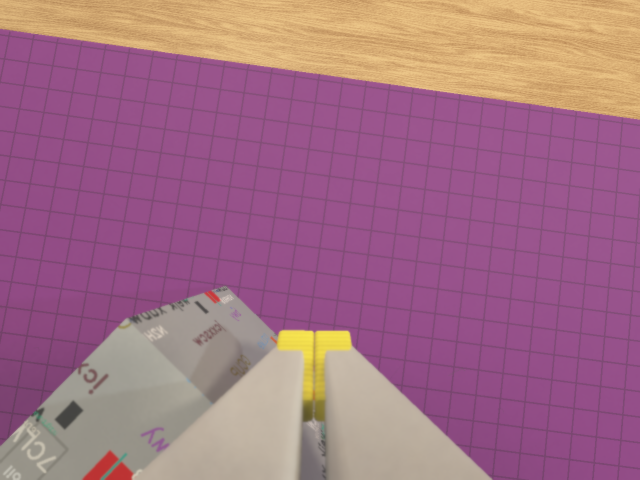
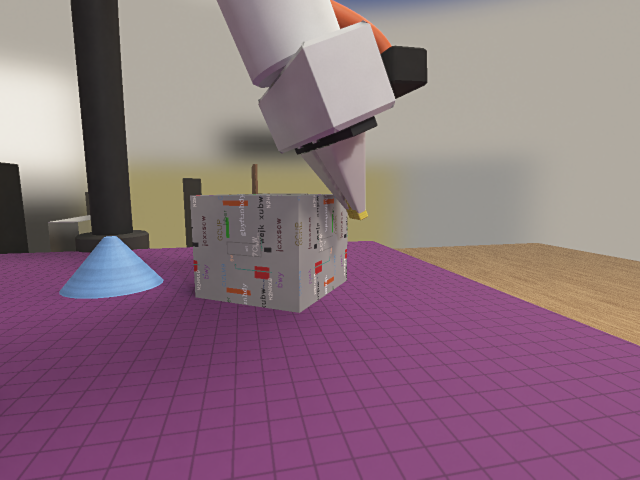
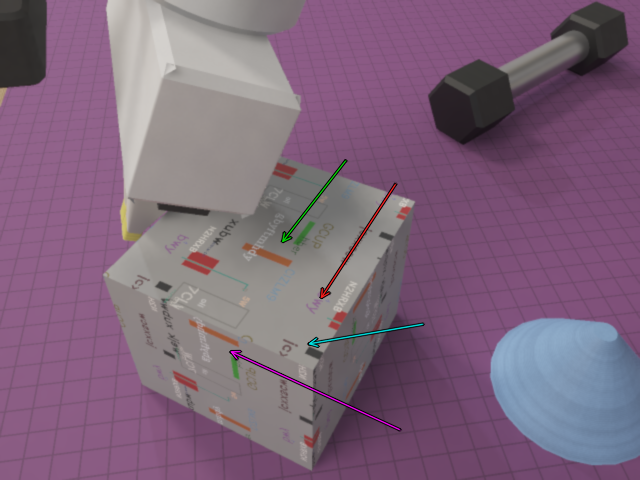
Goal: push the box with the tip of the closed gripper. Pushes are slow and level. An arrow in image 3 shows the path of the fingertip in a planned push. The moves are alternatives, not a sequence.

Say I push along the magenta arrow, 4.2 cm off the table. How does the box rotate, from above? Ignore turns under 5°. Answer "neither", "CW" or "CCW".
CW

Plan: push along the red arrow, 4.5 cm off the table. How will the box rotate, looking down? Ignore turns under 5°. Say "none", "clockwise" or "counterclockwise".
clockwise

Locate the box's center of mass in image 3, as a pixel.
(272, 297)
